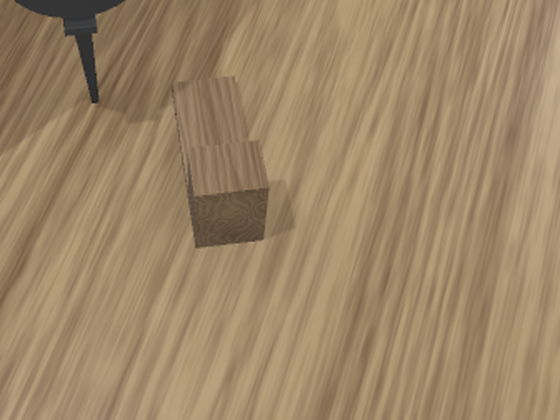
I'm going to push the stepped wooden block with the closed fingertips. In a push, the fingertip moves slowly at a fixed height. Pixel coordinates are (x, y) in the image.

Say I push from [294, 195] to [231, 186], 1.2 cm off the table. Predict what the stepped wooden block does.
It slides along with almost no turn.
